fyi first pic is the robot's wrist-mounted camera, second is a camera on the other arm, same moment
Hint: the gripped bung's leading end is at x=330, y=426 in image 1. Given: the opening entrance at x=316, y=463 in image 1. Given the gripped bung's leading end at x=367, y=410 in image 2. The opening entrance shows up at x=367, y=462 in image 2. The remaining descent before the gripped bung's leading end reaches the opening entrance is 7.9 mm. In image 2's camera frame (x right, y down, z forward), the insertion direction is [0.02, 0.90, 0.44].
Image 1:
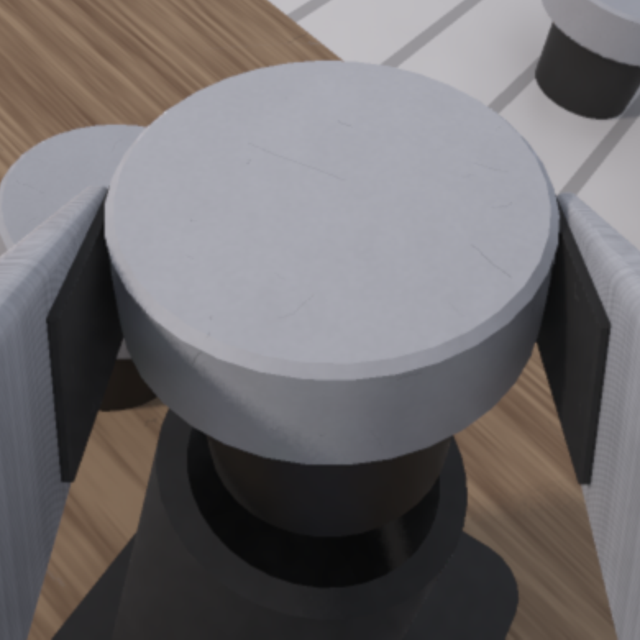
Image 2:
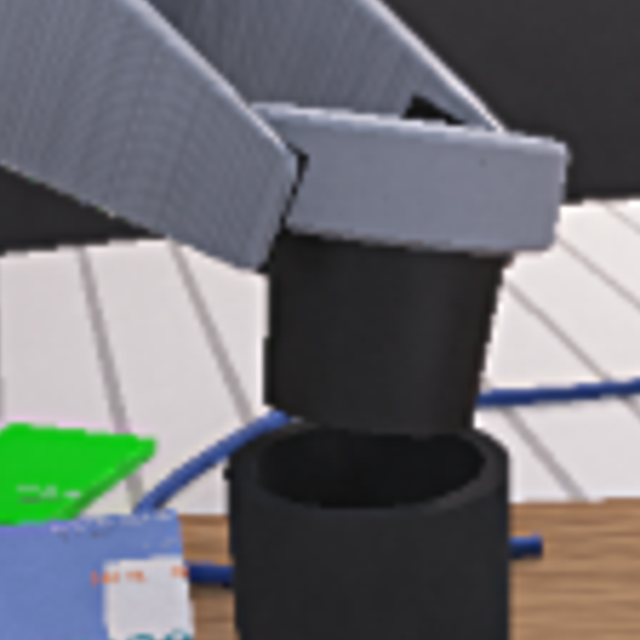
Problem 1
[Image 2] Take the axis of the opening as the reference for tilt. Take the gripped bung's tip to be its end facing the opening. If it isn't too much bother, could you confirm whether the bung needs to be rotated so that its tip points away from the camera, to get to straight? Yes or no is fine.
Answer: Yes

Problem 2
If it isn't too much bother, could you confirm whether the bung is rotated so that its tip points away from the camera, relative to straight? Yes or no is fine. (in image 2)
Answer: No

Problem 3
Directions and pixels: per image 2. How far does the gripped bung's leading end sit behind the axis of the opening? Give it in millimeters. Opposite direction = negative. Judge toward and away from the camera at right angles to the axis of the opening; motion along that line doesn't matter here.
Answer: -0.2

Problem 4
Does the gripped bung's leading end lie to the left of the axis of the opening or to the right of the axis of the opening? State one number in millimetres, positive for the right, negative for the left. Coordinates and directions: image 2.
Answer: 0.3

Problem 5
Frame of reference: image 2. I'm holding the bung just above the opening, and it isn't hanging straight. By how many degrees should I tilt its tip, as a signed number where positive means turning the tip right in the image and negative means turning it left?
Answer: 8.8°

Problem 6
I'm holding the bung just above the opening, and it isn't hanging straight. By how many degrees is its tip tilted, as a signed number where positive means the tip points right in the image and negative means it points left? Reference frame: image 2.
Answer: -8.8°

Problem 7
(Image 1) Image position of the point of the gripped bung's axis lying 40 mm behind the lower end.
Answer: x=334, y=192

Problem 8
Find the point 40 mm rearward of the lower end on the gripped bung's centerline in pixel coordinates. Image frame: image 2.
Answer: x=403, y=125

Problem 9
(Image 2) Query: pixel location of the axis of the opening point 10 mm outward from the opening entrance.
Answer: x=365, y=396

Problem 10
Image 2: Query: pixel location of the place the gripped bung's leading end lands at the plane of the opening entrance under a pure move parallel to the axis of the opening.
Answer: x=369, y=462

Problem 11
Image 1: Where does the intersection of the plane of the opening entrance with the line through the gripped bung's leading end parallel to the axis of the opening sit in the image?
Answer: x=316, y=461

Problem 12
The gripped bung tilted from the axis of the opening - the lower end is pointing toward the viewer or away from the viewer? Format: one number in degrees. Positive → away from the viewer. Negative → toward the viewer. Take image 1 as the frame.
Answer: 4.1

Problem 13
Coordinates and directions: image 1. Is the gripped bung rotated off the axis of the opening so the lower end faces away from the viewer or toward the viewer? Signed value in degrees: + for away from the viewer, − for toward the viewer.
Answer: 4.1
